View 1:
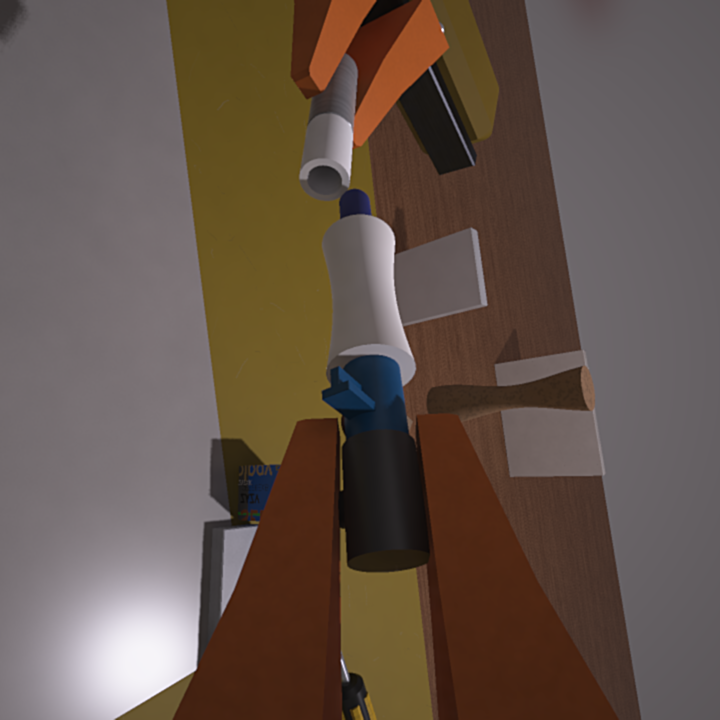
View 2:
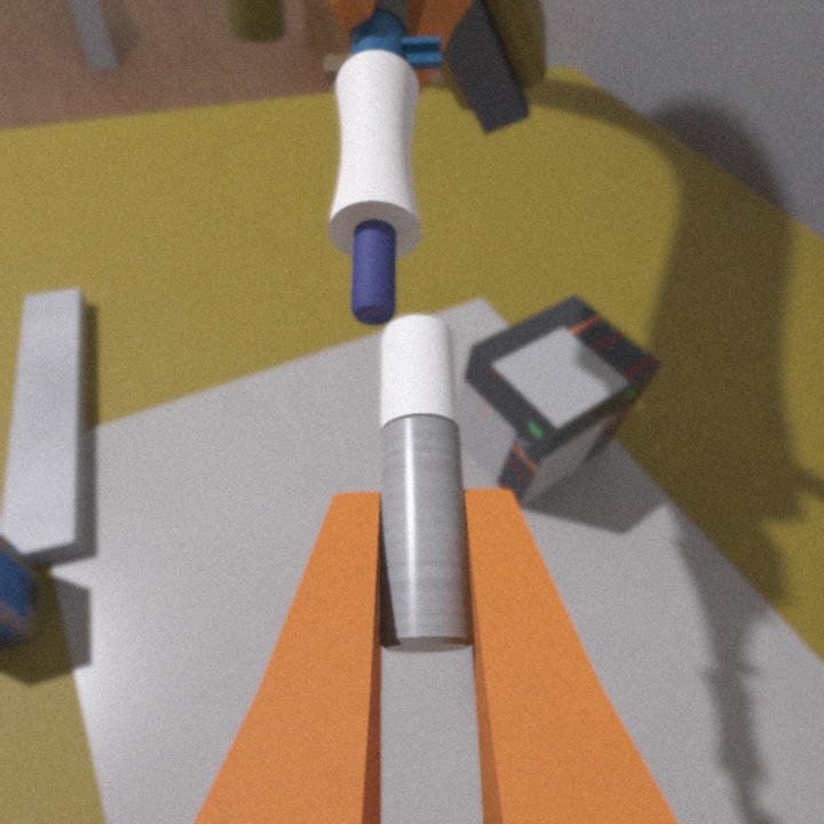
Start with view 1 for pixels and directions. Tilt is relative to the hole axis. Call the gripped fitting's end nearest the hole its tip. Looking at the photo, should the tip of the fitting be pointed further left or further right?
It should be pointed further right.

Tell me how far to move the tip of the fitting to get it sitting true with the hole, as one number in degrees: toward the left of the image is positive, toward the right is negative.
-5°

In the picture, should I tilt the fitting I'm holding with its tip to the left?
No

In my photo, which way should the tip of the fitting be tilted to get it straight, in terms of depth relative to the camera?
Toward the camera

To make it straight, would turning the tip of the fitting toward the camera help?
Yes

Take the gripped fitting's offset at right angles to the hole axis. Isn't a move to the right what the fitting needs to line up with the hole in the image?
No

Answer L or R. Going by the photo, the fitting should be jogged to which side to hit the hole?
L

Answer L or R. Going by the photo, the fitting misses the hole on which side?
R

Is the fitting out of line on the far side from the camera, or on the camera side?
On the far side from the camera, 2.7 mm.

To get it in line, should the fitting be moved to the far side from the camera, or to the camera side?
To the camera side, 2.7 mm.
